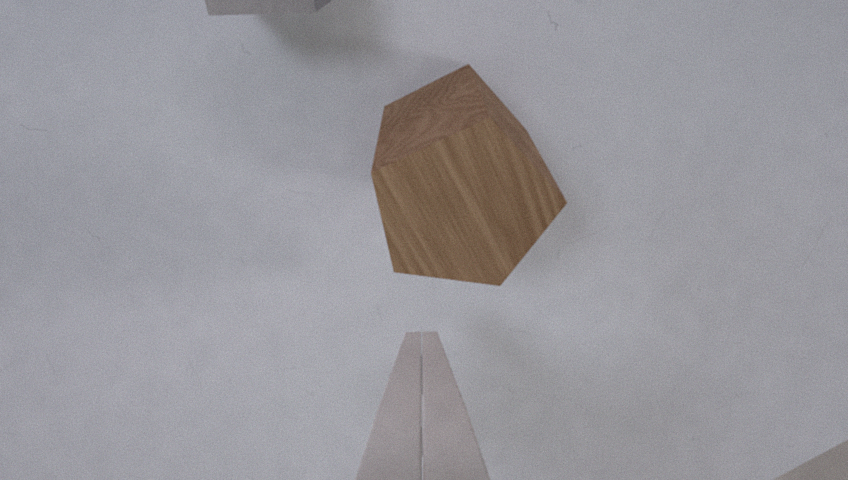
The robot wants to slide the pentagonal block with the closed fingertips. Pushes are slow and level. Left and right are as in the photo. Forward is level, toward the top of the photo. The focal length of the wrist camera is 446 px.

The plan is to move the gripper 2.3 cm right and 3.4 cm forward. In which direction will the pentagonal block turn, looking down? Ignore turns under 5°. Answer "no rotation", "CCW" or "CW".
CCW

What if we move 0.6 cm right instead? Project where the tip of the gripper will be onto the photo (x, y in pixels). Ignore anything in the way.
(443, 348)

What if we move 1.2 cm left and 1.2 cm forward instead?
(378, 318)

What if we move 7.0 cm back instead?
(422, 477)

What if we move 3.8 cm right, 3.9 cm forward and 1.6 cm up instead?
(603, 280)

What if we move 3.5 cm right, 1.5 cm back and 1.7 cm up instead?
(549, 432)
